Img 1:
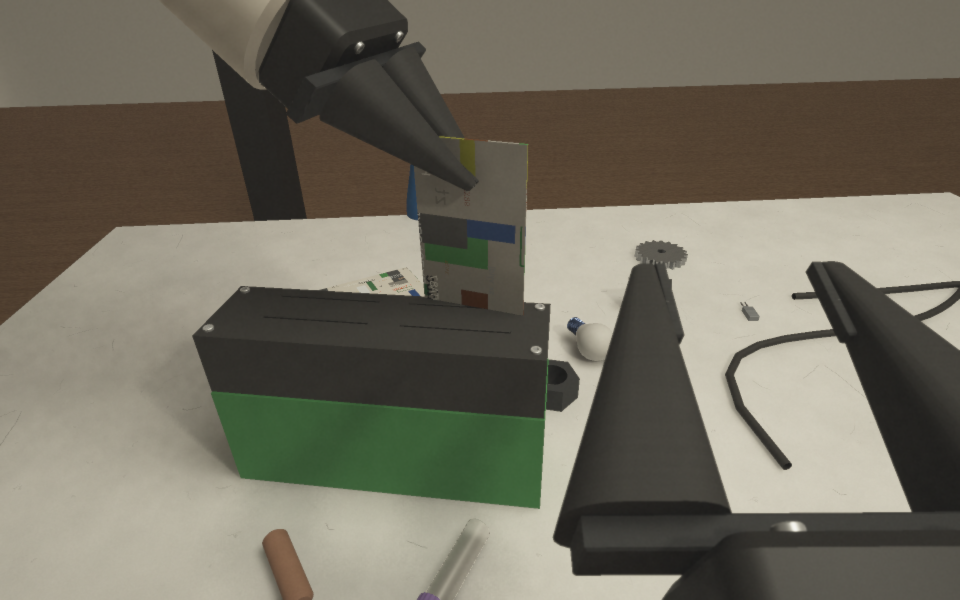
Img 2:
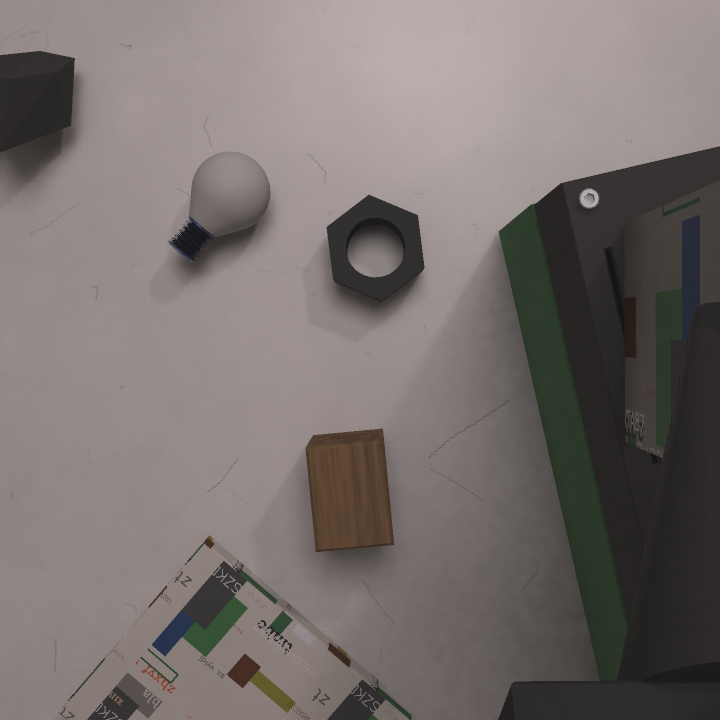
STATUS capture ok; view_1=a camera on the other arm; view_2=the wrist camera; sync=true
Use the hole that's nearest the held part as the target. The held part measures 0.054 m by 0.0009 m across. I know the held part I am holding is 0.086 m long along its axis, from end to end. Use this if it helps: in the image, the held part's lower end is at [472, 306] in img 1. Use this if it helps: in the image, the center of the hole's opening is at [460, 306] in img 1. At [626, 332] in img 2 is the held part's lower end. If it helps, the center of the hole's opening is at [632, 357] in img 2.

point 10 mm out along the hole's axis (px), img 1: [460, 289]
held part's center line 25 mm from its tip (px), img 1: [471, 263]
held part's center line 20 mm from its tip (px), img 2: [653, 332]
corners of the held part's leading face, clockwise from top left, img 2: [623, 228], [627, 228], [628, 436], [625, 436]
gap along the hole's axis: 0 mm
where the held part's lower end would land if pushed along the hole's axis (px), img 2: [626, 332]
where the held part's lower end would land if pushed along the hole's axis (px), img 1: [472, 306]
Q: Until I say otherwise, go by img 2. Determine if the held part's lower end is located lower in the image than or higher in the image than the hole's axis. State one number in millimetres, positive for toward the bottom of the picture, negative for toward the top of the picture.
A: -6
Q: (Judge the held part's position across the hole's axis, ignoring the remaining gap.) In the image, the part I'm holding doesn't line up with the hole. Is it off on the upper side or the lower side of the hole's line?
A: upper
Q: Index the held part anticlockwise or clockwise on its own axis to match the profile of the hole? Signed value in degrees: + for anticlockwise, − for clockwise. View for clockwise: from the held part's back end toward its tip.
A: 12
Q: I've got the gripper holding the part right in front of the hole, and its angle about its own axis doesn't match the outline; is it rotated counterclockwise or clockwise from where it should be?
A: It's rotated 12° clockwise from where it should be.
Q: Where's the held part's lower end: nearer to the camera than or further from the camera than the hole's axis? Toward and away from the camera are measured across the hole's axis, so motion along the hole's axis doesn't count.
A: nearer
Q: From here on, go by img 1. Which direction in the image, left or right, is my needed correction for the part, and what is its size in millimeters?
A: Left, 6 mm
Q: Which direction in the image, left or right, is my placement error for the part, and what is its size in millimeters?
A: Right, 6 mm
